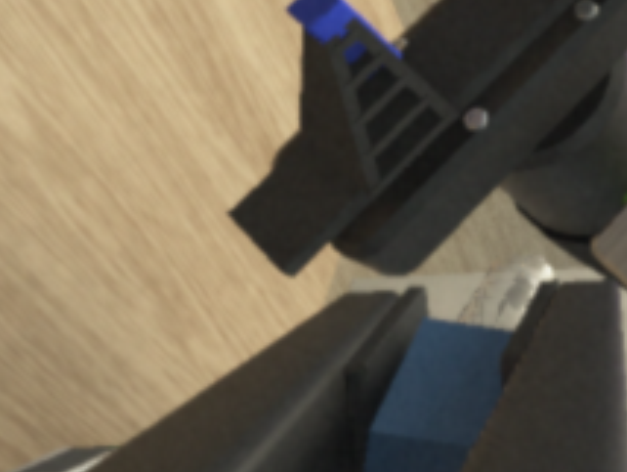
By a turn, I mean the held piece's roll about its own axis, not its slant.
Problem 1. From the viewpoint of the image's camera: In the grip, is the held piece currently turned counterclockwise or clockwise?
clockwise
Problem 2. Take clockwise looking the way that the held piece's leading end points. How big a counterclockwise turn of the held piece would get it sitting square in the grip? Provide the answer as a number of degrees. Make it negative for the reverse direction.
13
